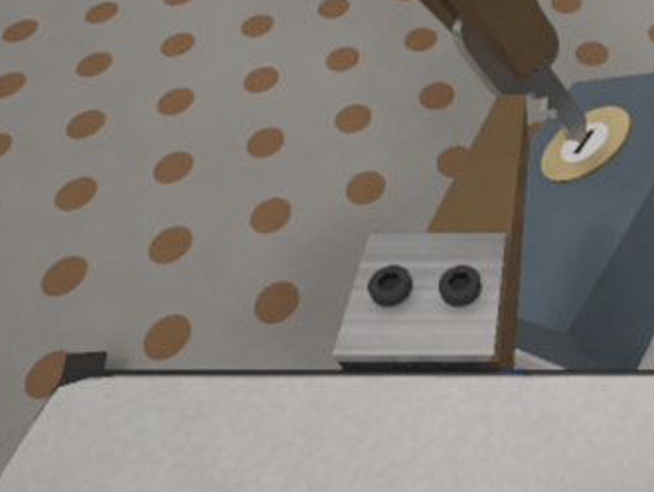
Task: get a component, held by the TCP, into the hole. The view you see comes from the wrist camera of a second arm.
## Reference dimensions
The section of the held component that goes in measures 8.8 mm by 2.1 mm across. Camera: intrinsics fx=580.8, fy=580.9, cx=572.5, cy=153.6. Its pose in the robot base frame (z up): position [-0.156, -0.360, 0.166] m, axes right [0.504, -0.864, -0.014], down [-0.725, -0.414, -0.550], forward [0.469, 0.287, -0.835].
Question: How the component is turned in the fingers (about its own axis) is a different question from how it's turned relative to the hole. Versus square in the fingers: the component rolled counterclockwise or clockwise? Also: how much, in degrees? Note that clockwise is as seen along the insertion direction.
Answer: Unclear from this view: probably between 5° clockwise and 23° counterclockwise. A closer look or another angle would help.
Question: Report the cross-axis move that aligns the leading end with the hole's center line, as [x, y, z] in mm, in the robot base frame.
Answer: [2.1, 2.5, -1.9]
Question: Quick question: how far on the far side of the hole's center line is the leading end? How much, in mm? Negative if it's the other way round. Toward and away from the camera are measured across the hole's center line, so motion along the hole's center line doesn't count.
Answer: -3.8
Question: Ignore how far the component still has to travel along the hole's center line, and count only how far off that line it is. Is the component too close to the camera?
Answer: Yes.
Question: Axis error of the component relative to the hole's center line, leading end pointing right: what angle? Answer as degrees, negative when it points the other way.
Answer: 0
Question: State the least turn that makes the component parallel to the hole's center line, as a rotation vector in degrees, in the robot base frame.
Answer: [0, 0, 0]
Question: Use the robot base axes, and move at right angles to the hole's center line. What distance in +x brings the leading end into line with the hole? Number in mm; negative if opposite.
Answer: 2.1
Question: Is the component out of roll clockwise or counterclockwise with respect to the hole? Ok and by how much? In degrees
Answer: Unclear from this view: probably between 20° clockwise and 8° counterclockwise. I'd look again from closer, or from another side.
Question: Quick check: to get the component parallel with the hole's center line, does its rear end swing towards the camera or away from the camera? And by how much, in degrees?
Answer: 0°
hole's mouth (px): (584, 142)
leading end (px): (581, 138)
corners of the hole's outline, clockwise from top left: (588, 130), (596, 129), (578, 154), (571, 154)
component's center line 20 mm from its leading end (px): (539, 80)
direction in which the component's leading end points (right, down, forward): [0.52, 0.69, 0.50]
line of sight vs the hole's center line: 60°
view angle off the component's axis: 61°
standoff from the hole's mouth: 3.5 mm
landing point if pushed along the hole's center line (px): (588, 147)
